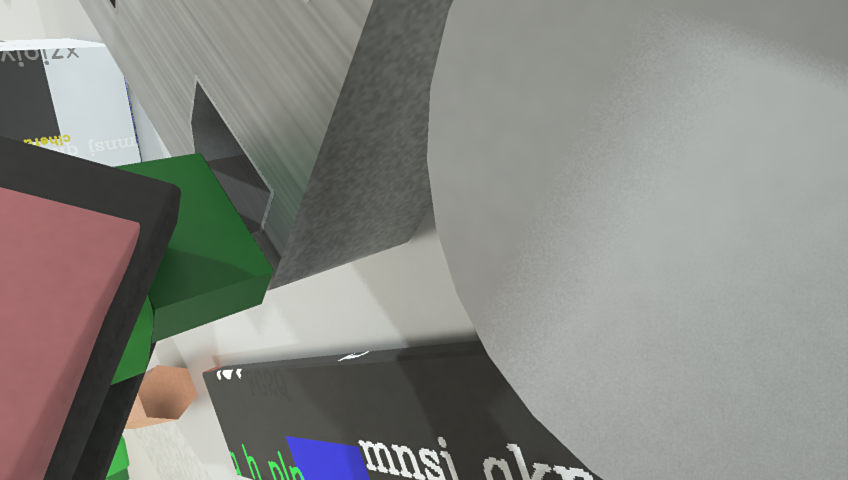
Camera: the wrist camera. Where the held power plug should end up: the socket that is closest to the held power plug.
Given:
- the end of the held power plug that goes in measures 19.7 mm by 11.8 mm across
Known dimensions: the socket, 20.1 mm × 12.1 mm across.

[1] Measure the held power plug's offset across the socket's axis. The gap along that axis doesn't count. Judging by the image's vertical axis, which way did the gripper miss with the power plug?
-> Down
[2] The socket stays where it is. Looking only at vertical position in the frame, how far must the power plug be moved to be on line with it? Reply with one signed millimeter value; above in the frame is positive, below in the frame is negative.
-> +9 mm
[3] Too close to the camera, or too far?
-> Too close.
